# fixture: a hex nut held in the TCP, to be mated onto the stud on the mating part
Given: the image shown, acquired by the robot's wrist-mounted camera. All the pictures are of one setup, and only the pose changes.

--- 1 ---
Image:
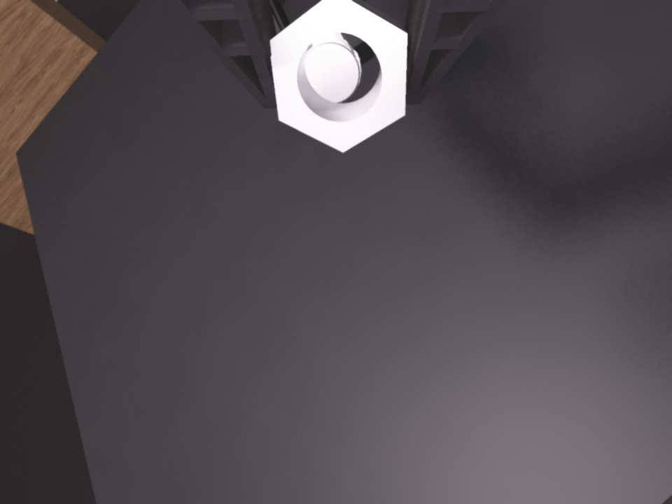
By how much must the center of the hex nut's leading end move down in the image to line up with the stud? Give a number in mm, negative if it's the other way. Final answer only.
7.0
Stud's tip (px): [330, 74]
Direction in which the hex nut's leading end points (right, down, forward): [0.06, -0.56, 0.83]

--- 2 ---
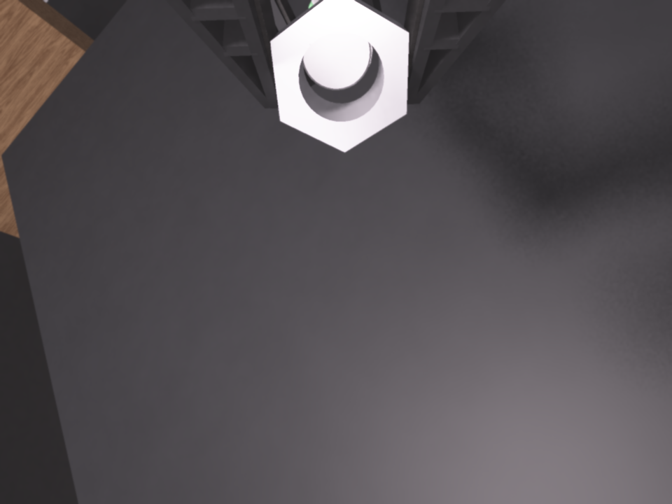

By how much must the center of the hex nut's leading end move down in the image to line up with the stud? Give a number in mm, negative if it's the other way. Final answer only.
-2.7
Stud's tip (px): [336, 53]
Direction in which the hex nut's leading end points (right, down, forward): [0.01, -0.56, 0.83]

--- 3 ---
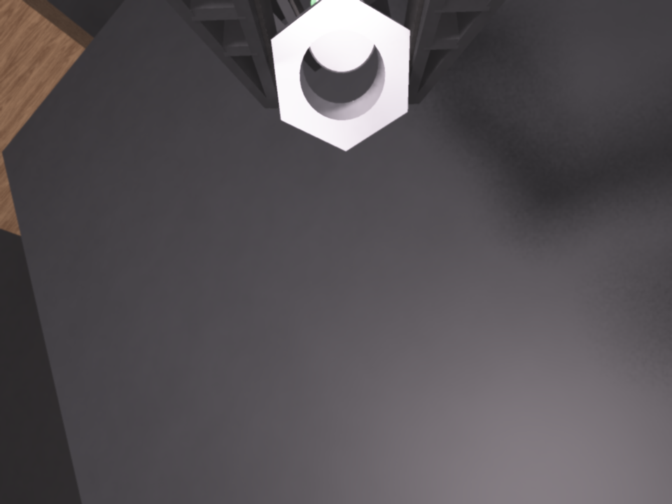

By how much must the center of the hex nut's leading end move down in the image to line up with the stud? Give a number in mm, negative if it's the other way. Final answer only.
-6.7
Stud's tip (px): [341, 36]
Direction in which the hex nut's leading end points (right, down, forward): [-0.02, -0.54, 0.84]

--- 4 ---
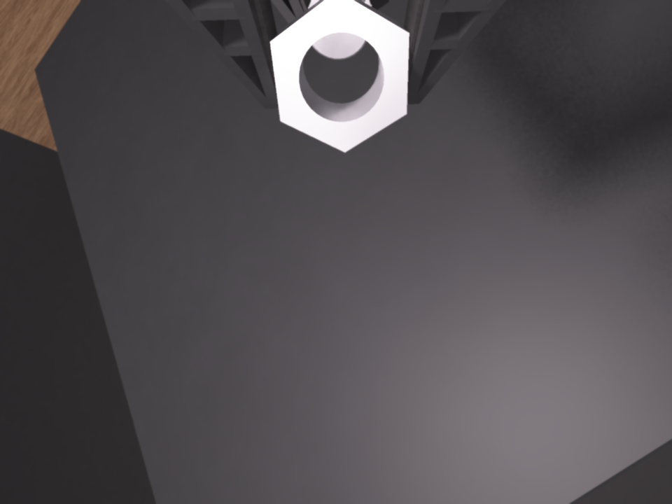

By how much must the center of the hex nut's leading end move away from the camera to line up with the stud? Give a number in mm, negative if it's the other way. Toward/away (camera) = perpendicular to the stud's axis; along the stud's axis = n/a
-4.0
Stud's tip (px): [337, 27]
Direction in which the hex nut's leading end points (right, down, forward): [0.00, -0.56, 0.83]

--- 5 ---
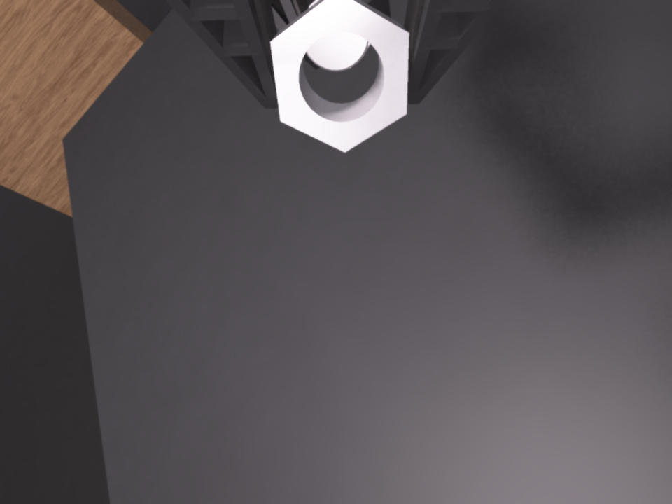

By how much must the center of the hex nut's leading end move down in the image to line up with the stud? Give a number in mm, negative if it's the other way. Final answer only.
-6.6
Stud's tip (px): [334, 35]
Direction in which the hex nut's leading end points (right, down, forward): [0.00, -0.56, 0.83]

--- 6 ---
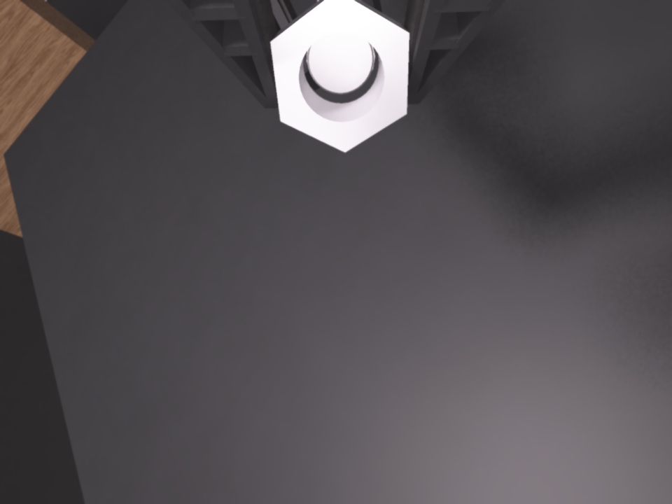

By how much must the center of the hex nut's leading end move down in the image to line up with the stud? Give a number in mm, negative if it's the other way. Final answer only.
0.0
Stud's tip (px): [340, 60]
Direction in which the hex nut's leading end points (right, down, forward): [0.00, -0.56, 0.83]

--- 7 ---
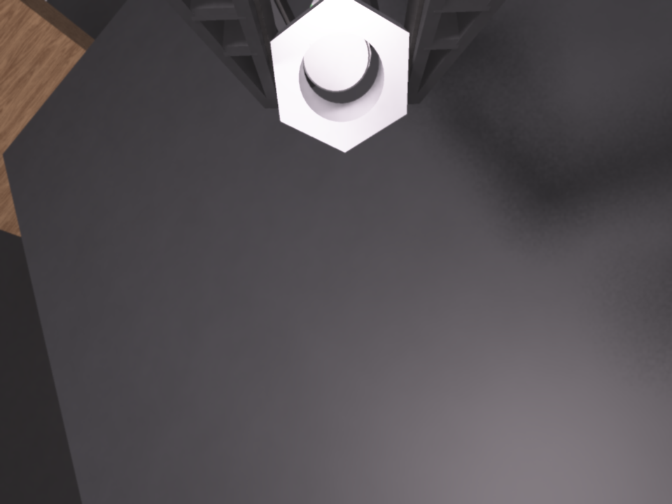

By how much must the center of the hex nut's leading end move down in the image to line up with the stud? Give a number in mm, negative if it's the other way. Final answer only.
-1.2
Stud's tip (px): [335, 57]
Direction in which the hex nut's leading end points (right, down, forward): [0.00, -0.56, 0.83]

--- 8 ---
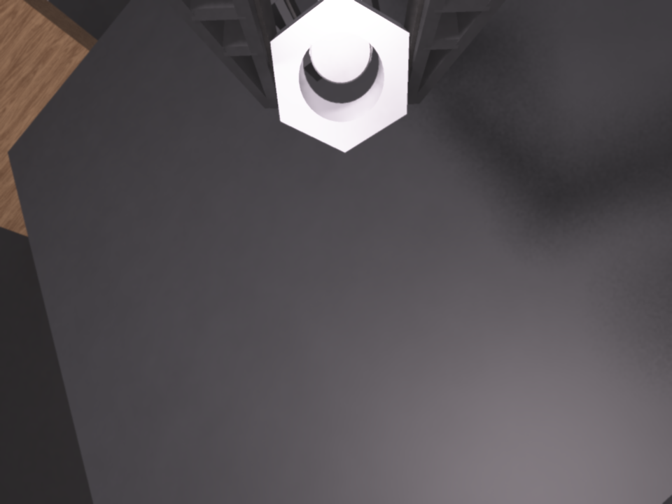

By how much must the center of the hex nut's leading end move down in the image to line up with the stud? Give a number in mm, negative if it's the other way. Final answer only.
0.0
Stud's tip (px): [340, 52]
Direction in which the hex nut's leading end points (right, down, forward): [0.00, -0.56, 0.83]
